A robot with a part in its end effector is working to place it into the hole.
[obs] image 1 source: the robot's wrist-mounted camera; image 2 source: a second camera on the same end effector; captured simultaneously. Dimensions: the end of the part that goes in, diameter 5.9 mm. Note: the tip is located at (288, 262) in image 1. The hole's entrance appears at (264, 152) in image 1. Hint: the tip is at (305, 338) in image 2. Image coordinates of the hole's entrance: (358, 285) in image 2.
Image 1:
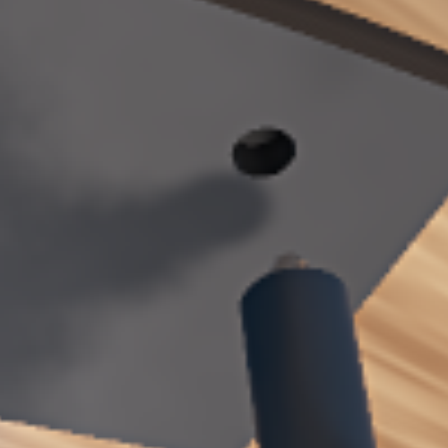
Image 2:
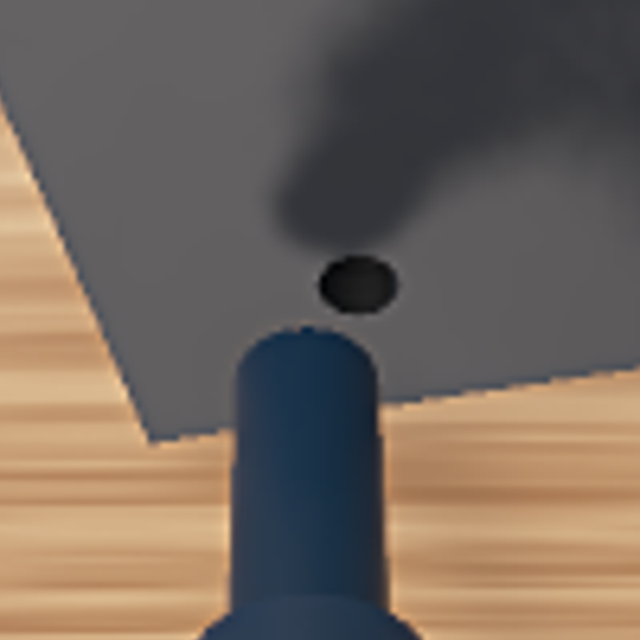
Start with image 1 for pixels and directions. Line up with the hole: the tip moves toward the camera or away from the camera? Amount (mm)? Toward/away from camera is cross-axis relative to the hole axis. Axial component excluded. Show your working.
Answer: Image 1: tip at (288, 262), hole at (264, 152)
Image 2: tip at (305, 338), hole at (358, 285)
Let g be the gap along the axis, d the offset away from image 1's camera, and s the offset to the right in image 1
s ≈ -0.4 mm
In image 1 it looks 11.4 mm out along the axis: 0.66 g + 0.75 d = 11.4
In image 2 it looks 3.8 mm out along the axis: 0.68 g - 0.49 d + 0.55 s = 3.8
Solving: g = 10.3 mm, d = 6.1 mm
Final answer: Toward, 6.1 mm
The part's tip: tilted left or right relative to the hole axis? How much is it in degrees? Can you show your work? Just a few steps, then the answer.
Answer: Tip at (288, 262)
20 mm back along its center line: (313, 425)
If it were straight, that would be at (324, 416)
The difference has a component of 13.4 px left
At about 10.78 px/mm, that's 13.4 / 10.78 = 1.2 mm
Its tail end leans asin(1.2 / 20) = 3° that way, so its tip points right
Final answer: Right, 3°
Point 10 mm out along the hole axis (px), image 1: (280, 218)
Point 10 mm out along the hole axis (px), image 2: (363, 372)
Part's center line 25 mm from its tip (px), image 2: (309, 575)
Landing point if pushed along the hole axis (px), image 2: (303, 249)
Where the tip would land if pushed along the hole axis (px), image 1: (271, 195)
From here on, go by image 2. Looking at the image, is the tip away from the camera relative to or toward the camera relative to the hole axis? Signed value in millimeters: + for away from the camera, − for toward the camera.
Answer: -4.3
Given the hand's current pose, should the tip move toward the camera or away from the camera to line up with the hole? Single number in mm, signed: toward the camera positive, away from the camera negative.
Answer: -4.3
